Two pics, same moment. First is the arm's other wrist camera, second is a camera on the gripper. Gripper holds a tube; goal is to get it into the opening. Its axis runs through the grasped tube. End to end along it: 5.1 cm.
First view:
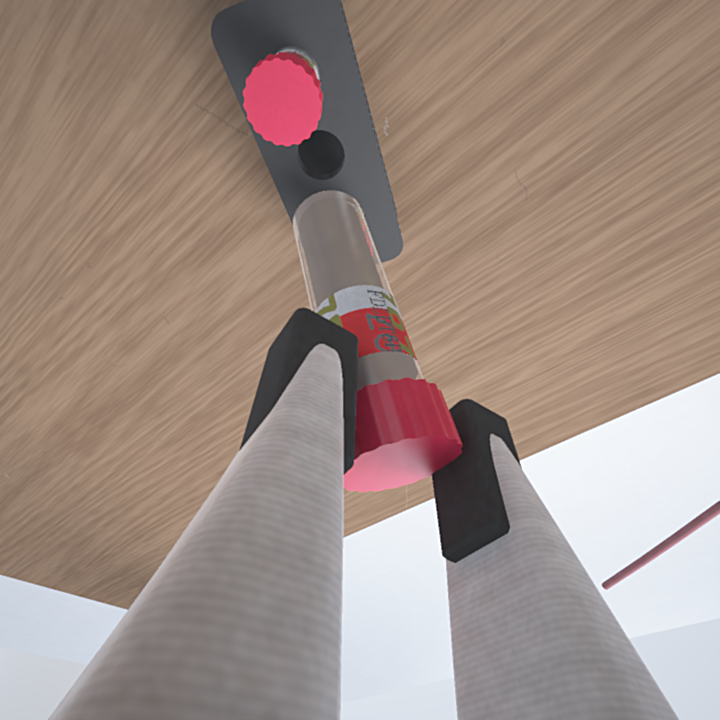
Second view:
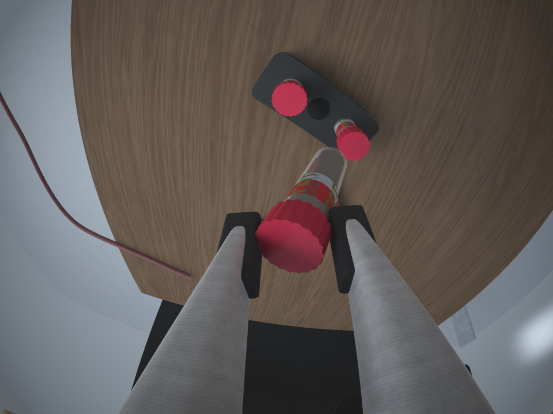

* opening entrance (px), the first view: (321, 155)
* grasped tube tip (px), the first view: (327, 218)
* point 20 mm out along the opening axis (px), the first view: (318, 181)
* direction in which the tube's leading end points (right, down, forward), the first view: [-0.22, -0.80, 0.55]
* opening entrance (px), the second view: (319, 108)
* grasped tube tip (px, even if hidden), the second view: (330, 161)
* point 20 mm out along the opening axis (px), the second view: (322, 118)
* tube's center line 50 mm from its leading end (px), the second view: (289, 246)
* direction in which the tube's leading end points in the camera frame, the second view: [0.37, -0.55, 0.75]
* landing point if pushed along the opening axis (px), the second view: (319, 119)
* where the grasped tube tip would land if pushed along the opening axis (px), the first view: (332, 134)
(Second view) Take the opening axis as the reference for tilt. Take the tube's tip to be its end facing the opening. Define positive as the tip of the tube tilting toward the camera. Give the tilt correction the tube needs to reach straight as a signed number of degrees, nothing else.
9
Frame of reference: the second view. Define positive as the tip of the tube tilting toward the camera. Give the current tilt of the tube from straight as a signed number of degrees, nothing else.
-9
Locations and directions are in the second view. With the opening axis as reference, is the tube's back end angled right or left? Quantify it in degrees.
left, 15°
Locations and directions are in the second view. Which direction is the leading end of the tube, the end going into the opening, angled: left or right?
right
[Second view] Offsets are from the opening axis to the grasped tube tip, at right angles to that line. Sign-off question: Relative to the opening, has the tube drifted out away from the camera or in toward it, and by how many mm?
Out away from the camera, 6.8 mm
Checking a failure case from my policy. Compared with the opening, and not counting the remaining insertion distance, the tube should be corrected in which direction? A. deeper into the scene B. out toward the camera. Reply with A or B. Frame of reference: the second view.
B
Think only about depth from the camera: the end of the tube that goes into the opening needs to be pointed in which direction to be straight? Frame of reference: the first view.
Away from the camera
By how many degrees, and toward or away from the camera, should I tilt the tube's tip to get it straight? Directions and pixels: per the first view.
11 degrees, away from the camera.
